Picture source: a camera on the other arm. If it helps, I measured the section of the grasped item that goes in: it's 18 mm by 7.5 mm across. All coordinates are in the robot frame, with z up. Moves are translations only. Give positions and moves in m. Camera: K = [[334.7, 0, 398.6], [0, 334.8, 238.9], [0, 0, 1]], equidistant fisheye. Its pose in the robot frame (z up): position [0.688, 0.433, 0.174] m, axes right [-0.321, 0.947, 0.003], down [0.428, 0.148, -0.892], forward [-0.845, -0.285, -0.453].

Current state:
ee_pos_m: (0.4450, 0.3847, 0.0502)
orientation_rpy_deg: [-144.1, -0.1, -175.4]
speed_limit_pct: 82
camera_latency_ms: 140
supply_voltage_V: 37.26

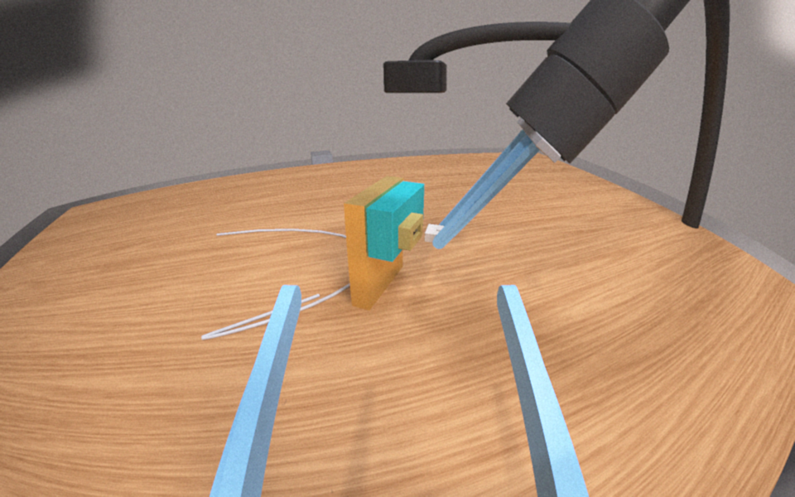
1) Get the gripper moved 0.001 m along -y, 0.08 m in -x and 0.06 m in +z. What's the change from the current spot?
(-0.0800, -0.0010, 0.0600)
